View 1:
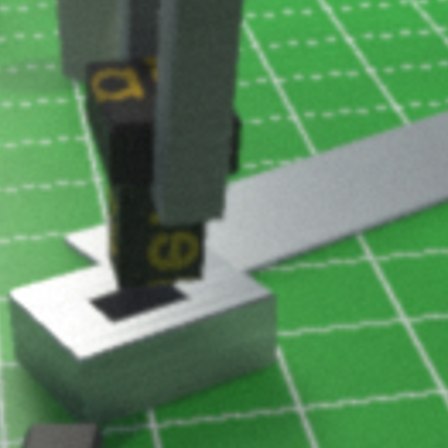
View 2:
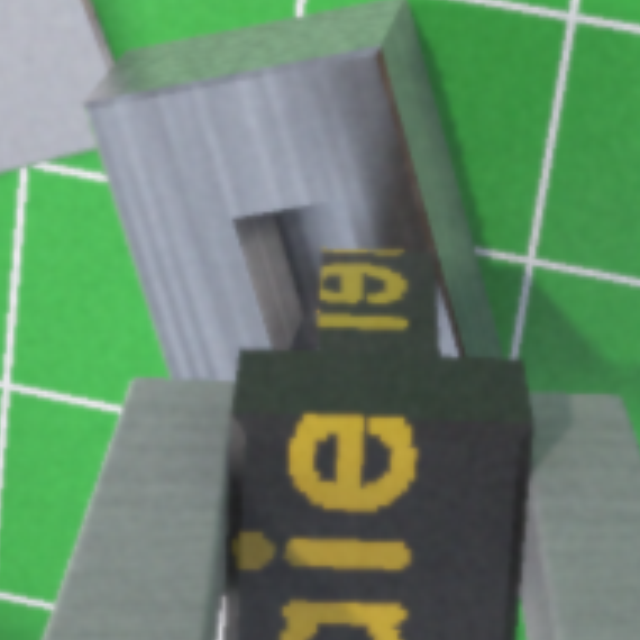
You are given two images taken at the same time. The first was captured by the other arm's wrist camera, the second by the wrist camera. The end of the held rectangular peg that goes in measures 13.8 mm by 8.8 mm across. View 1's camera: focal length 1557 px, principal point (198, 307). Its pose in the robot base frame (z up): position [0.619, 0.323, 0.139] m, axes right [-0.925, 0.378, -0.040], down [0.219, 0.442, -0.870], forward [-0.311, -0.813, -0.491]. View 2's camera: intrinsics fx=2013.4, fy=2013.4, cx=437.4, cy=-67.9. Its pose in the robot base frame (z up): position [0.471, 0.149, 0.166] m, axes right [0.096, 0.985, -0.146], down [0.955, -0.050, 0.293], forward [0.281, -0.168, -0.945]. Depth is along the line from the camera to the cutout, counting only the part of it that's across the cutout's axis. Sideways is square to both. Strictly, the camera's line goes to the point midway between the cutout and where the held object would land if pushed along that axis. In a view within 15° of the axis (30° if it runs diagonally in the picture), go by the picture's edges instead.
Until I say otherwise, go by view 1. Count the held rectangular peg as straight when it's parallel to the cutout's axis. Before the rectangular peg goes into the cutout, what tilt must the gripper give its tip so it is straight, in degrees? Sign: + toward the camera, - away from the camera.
+10°

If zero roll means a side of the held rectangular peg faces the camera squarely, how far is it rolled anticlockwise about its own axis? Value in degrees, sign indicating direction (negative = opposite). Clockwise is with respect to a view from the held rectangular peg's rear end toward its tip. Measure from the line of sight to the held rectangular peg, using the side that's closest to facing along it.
13

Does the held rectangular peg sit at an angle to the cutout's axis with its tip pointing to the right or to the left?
left

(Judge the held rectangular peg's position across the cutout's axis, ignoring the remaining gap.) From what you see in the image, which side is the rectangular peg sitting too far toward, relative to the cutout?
The right

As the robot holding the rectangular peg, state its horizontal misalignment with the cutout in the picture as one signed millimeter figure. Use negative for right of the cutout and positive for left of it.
-3 mm

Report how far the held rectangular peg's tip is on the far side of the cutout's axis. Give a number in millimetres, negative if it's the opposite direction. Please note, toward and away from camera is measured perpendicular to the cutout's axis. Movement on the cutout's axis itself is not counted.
-7

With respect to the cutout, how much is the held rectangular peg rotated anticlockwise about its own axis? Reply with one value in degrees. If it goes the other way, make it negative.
-18

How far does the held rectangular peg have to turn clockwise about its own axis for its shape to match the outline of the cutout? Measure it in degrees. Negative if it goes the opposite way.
-18

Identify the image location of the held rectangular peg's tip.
(154, 271)

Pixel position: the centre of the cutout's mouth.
(138, 299)

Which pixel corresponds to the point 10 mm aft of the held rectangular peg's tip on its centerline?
(156, 220)

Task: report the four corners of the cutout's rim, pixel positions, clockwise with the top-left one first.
(84, 300), (162, 275), (191, 298), (112, 324)

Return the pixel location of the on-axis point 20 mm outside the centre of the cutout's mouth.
(130, 190)

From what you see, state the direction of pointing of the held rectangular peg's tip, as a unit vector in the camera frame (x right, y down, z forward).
[-0.05, 0.78, 0.63]

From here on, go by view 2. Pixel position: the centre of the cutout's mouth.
(309, 287)

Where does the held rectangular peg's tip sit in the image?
(373, 325)

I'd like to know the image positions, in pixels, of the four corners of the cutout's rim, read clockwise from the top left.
(231, 218), (342, 198), (386, 355), (278, 372)

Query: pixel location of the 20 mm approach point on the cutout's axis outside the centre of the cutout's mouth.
(255, 407)

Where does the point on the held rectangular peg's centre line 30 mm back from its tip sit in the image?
(375, 526)

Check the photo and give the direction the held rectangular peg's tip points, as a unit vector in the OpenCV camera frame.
[-0.04, -0.26, 0.97]

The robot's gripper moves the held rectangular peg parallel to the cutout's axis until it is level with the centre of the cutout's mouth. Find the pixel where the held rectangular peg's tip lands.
(390, 277)

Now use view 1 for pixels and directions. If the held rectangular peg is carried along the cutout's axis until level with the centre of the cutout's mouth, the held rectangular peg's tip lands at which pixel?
(157, 317)
